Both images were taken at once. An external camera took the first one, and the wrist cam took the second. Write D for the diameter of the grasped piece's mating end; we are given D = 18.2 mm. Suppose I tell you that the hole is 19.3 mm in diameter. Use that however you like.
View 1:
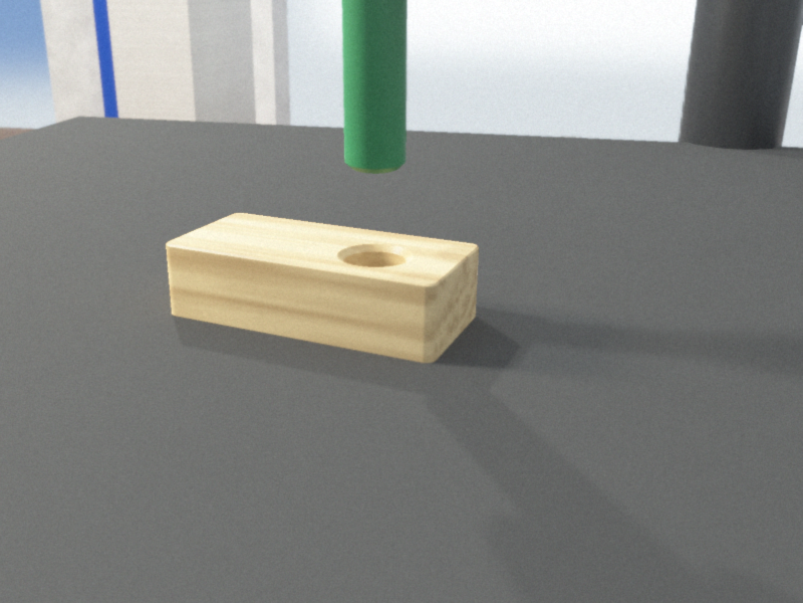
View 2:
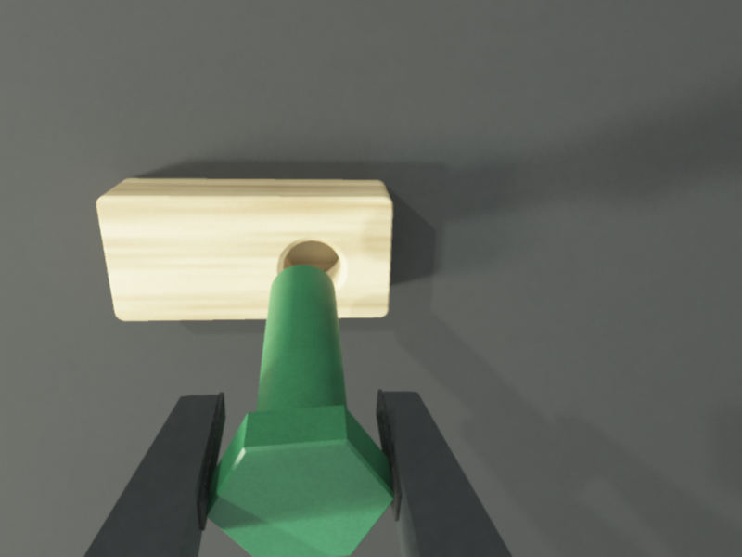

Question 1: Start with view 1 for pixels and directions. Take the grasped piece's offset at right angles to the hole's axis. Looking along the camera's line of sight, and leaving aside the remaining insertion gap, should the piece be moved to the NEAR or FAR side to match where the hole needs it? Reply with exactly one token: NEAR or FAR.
NEAR

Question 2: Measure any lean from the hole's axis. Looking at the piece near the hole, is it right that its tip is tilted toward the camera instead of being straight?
No
